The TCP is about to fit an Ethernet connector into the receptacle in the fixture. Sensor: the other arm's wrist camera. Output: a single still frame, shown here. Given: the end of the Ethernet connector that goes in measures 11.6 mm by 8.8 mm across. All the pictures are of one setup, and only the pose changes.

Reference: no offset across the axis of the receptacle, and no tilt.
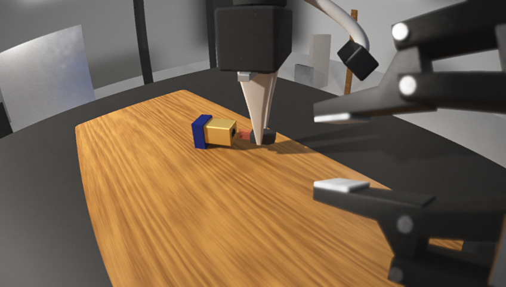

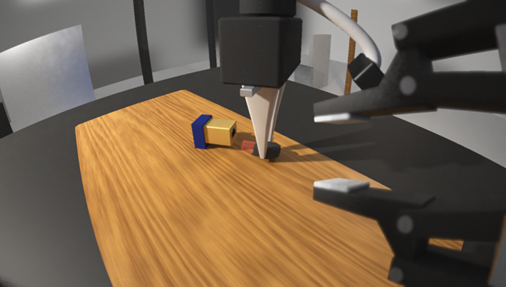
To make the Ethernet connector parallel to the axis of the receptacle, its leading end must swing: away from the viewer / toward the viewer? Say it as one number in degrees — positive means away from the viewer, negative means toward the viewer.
-2
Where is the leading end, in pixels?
[243, 145]
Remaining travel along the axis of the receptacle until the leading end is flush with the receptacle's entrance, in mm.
15 mm

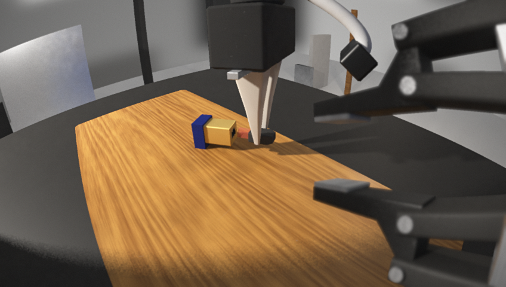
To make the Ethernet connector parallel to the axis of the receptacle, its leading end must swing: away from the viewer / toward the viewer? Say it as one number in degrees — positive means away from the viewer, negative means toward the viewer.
-6
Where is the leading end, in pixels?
[239, 132]
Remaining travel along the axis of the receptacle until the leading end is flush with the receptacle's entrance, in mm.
7 mm

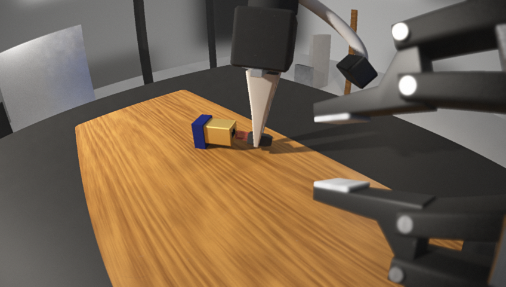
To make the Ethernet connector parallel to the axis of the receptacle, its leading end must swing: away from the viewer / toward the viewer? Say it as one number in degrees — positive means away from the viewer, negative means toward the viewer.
5
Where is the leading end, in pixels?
[236, 135]
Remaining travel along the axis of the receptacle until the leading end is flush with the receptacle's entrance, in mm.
3 mm

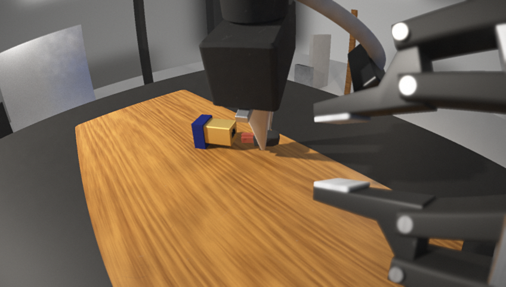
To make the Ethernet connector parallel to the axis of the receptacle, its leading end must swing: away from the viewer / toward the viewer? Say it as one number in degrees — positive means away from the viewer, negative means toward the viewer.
-1
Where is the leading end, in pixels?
[242, 137]
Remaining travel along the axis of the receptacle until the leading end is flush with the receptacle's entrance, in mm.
12 mm

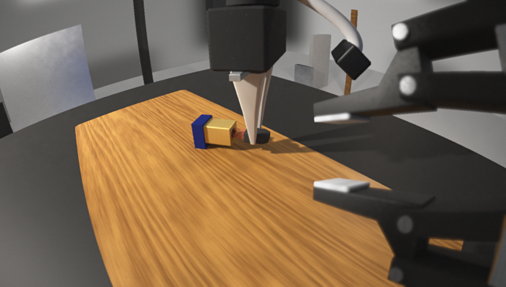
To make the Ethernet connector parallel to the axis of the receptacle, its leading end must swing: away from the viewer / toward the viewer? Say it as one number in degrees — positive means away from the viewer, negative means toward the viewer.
0
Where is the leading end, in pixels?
[233, 133]
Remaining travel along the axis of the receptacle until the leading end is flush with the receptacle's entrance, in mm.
0 mm

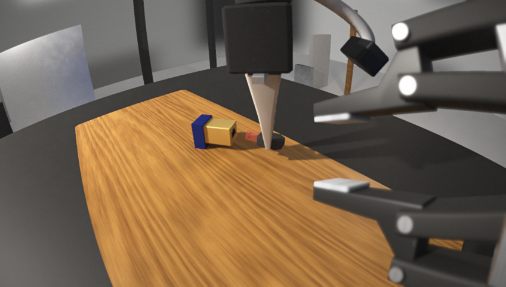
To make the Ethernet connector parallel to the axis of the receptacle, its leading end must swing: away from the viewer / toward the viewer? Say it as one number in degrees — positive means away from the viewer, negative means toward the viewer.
-7
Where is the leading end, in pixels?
[247, 134]
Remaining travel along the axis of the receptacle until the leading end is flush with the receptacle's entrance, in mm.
19 mm

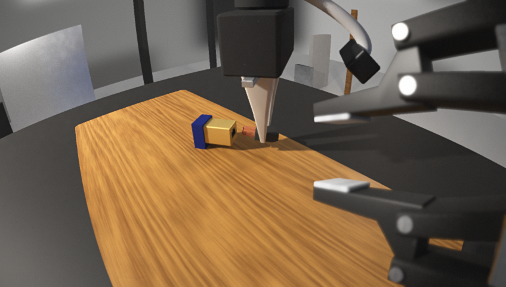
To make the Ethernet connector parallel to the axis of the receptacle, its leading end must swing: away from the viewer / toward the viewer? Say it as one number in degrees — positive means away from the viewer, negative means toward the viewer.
8
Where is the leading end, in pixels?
[243, 130]
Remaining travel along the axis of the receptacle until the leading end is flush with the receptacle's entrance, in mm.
10 mm
